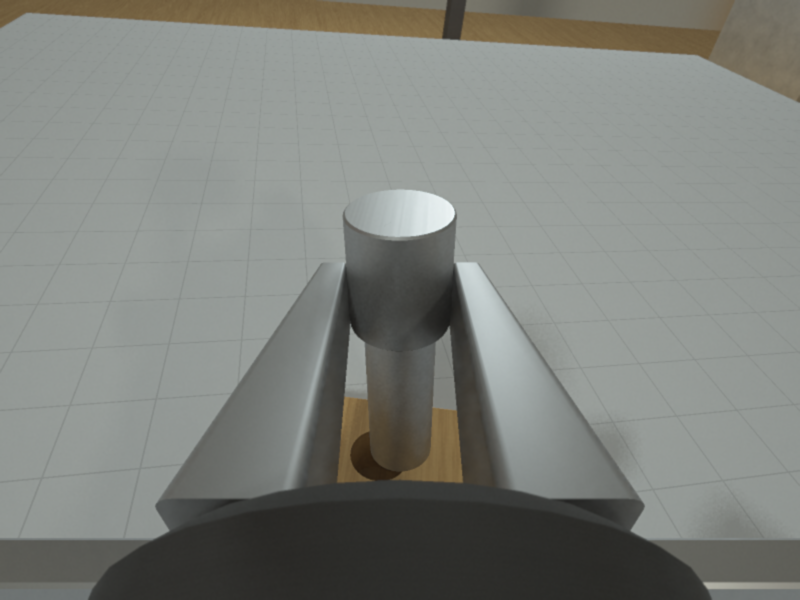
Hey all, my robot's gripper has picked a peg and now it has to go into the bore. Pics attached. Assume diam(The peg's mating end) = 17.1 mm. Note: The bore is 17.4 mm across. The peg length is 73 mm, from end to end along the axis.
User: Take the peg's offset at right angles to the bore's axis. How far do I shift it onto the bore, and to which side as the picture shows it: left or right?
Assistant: 6 mm to the left
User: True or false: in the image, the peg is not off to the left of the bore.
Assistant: True
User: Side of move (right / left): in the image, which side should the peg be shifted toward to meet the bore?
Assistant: Left
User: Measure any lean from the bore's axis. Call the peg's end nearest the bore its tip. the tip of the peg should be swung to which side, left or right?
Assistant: left
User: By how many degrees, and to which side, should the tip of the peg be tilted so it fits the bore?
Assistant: 6° to the left
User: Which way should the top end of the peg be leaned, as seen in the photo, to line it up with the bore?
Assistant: Right
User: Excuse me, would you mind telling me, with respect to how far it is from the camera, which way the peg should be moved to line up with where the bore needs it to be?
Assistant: Farther from the camera
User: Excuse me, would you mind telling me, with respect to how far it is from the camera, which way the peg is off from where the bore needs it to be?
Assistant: Too near the camera
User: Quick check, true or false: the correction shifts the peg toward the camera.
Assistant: False
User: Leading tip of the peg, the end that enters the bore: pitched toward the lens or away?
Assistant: Toward the lens
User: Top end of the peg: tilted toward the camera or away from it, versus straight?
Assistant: Away
